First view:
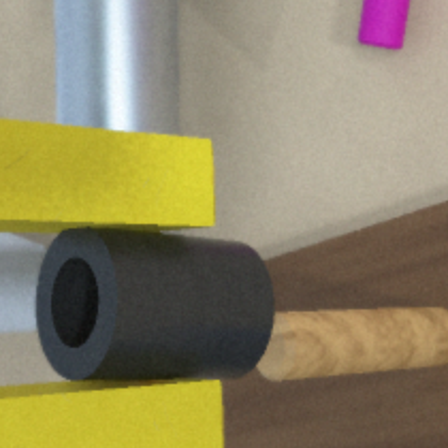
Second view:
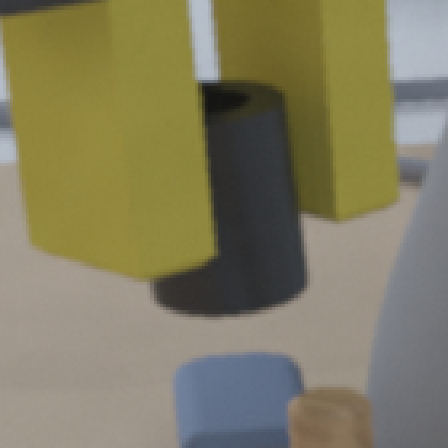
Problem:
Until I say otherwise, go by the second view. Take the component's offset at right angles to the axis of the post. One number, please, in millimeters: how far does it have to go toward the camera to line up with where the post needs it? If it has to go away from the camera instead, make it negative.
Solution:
+2.6 mm
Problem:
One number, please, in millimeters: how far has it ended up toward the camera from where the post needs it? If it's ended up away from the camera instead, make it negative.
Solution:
-2.6 mm
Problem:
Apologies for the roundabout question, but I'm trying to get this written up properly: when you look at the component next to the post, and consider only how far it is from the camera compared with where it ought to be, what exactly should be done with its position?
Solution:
Move it closer to the camera
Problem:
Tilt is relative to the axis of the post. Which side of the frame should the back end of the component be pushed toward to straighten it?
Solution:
Right
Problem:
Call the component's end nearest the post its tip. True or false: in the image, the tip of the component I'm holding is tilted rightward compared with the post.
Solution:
True
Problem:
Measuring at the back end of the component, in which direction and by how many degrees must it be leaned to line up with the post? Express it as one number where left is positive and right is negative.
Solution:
-2.6°
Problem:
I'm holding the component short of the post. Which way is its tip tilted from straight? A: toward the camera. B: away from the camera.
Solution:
B
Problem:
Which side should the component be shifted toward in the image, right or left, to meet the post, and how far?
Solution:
Right, 8.4 mm
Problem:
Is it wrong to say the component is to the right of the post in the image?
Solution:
Yes
